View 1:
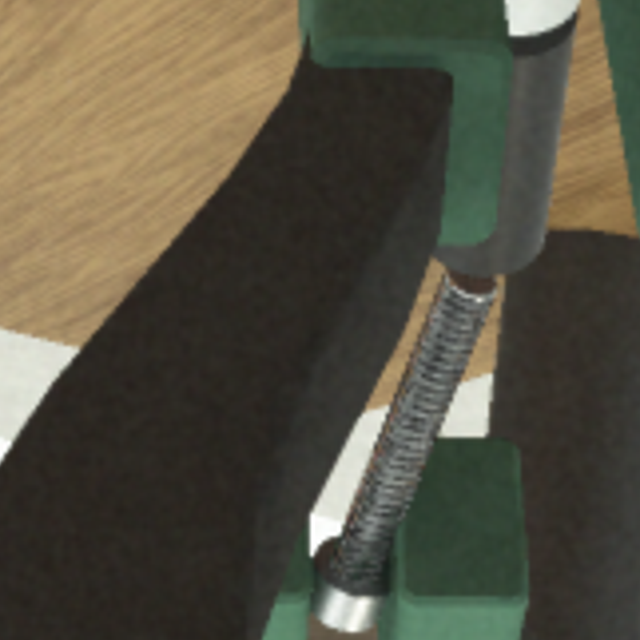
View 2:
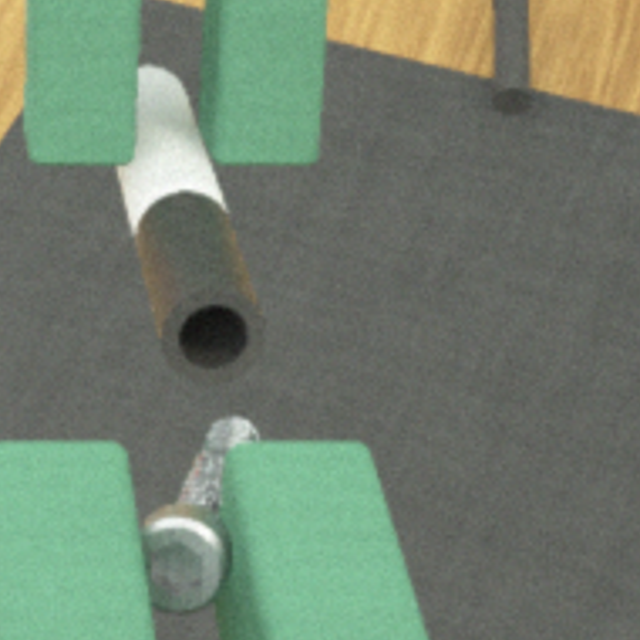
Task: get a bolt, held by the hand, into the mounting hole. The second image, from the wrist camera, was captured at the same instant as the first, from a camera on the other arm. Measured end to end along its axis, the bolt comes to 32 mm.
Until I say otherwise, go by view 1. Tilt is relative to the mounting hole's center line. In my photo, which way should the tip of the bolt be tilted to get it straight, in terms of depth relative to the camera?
Toward the camera
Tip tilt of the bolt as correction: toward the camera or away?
As correction, the tip should be tilted 16° toward the camera.
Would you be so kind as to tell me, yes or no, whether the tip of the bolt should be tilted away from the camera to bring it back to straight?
No
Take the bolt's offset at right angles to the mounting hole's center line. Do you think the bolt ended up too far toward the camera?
No
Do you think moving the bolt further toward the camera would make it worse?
No
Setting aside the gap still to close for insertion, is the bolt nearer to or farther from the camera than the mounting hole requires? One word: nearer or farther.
farther
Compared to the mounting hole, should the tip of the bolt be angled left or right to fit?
Left.
